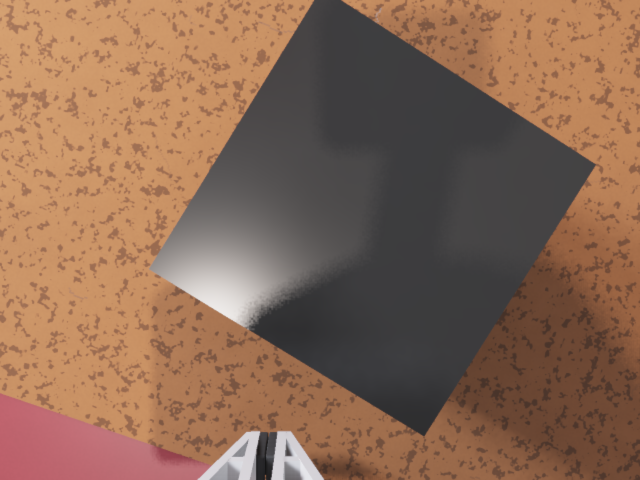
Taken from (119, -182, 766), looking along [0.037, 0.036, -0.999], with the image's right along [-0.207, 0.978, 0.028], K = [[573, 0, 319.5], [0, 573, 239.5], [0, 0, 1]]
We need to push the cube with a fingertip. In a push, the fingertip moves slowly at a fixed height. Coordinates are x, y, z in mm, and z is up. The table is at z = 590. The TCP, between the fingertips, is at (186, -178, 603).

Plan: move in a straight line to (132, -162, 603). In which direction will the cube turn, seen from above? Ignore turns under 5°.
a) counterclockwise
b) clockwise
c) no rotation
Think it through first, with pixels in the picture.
The push goes from (268, 442) to (361, 273).
In the picture, it goes mostly up.
The center of mass is at (358, 216). Projected to the push's height, it's at (352, 216).
The push's line passes right of the center of mass.
Pushing up, right of the center of mass, turns it counterclockwise.
Answer: a
